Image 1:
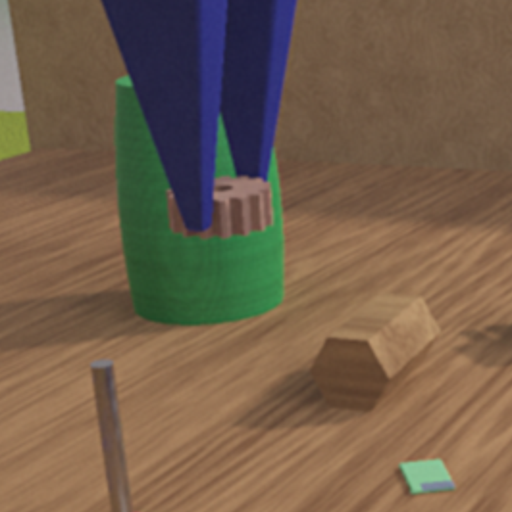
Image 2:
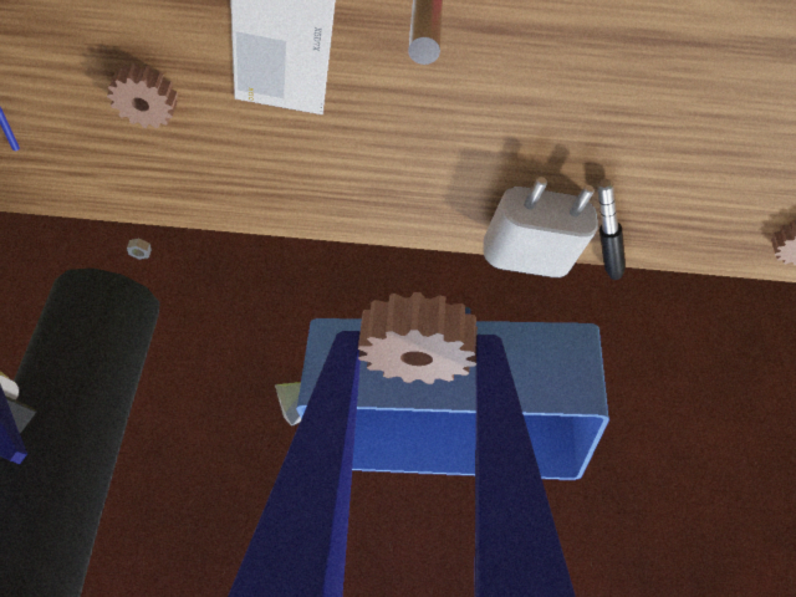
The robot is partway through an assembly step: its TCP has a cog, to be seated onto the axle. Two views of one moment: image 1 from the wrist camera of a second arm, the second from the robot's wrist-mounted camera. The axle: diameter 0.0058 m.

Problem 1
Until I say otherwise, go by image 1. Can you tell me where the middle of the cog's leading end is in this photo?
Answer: (221, 224)

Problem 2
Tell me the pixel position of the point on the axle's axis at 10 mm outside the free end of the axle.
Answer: (96, 324)

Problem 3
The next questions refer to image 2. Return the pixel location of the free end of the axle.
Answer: (424, 51)

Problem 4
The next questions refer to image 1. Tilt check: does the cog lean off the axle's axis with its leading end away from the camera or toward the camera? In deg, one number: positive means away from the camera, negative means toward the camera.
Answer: 1

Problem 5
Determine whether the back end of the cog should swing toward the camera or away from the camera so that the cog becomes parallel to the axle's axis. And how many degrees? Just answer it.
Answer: 1° away

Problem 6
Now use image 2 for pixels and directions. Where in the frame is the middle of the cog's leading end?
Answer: (419, 322)

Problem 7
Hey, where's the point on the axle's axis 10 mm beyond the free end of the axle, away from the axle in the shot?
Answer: (421, 88)

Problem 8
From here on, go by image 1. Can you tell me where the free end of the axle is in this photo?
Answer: (101, 363)

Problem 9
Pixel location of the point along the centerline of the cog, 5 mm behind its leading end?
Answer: (219, 202)

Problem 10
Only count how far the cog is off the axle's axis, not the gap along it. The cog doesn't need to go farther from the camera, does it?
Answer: Yes, it does.

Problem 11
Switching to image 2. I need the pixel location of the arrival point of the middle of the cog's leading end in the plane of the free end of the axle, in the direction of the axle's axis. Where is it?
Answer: (427, 187)

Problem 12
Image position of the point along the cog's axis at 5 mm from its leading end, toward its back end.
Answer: (417, 344)

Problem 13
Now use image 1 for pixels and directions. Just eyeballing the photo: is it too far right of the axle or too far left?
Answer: It's too far right.

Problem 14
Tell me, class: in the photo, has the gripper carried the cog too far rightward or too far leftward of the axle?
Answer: It has carried it too far rightward.

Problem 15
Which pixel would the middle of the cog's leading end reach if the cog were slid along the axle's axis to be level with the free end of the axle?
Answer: (234, 376)
